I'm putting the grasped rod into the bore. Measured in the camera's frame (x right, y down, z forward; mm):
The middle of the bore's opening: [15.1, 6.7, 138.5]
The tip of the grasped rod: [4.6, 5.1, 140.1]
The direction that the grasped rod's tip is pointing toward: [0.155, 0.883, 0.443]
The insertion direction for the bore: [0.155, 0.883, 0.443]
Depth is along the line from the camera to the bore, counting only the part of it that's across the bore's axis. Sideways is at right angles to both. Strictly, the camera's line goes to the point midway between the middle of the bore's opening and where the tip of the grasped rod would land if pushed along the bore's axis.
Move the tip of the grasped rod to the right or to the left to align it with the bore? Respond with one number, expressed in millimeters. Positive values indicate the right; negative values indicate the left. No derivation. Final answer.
10

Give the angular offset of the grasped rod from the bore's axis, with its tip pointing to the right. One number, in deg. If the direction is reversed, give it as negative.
0

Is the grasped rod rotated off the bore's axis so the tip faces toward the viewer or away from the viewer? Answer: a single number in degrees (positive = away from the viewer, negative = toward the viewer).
0

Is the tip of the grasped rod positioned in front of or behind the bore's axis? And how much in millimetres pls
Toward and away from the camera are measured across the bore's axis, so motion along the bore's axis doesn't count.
2 mm behind
